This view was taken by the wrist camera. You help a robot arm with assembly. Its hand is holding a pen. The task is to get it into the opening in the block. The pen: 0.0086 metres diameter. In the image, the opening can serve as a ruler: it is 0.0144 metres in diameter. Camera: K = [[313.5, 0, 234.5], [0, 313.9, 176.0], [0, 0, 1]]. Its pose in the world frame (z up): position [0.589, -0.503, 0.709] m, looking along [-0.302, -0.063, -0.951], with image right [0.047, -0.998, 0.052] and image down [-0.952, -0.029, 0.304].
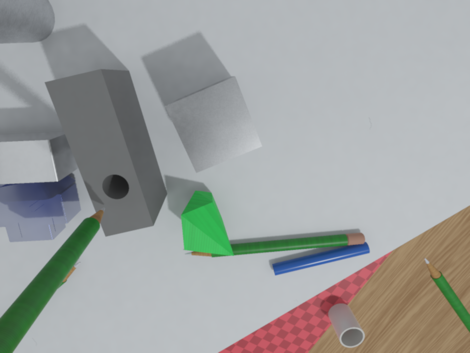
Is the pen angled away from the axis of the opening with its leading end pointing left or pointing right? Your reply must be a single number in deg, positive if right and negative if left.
-1
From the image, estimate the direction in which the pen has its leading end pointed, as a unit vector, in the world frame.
[0.01, 0.02, -1.00]
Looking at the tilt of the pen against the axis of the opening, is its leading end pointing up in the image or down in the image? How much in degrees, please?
up, 1°
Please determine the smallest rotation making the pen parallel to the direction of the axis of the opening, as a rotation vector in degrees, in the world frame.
[-1, 1, 0]
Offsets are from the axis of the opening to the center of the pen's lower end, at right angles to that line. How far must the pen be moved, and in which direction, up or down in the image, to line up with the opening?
11.1 mm up
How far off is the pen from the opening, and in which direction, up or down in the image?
11.1 mm down
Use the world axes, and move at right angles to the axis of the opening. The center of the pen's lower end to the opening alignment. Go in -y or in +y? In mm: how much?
-y, 6.0 mm
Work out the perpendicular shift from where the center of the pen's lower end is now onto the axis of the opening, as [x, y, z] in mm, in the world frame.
[11.4, -6.0, 0.0]
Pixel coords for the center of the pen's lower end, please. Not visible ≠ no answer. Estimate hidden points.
x=104, y=208
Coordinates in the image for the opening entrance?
x=115, y=187
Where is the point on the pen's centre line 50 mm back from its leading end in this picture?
x=64, y=260
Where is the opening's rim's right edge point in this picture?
x=129, y=186
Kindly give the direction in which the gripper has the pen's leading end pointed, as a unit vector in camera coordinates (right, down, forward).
[-0.07, -0.32, 0.94]
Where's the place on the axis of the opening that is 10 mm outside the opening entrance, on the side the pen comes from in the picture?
x=109, y=193
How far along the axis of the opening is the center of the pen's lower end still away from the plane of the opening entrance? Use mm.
2.8 mm
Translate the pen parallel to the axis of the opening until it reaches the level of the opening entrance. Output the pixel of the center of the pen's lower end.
x=106, y=206
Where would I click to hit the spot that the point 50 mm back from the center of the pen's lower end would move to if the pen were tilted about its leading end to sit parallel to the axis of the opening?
x=60, y=258
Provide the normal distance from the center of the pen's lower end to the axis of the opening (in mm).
12.9 mm
